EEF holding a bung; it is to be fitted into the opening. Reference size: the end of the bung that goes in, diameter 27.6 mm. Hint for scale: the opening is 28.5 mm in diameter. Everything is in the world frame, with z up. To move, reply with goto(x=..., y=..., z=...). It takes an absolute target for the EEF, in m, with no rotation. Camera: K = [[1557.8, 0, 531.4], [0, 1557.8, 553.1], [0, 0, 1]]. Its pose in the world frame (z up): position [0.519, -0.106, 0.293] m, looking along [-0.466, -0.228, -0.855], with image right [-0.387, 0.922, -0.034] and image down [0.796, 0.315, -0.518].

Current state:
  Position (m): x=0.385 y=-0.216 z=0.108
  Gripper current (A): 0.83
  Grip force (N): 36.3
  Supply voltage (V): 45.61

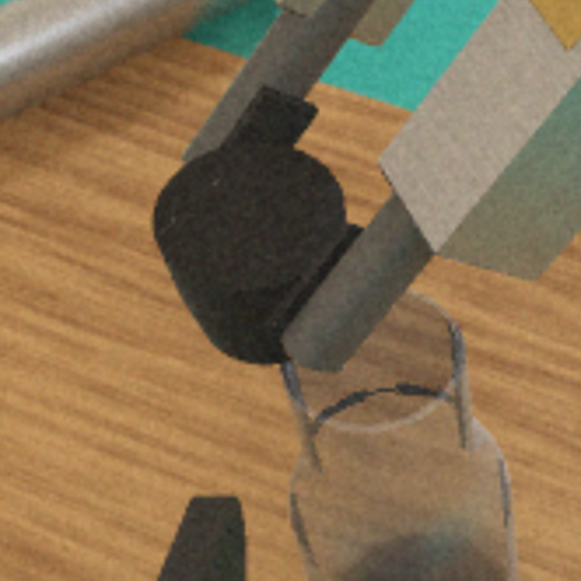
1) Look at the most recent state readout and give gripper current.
0.83 A
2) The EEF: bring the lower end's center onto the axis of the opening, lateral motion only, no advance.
goto(x=0.383, y=-0.199, z=0.108)
